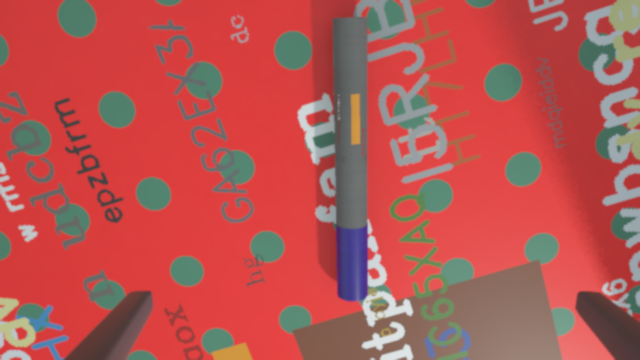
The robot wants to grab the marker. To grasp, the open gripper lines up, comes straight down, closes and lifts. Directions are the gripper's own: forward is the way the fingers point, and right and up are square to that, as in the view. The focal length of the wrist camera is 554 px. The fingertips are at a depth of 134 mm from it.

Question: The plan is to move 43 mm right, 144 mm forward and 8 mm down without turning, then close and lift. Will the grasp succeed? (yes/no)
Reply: yes

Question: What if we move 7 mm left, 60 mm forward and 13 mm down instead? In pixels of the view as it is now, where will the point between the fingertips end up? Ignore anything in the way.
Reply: [332, 250]

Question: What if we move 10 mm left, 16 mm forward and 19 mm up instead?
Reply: [321, 205]
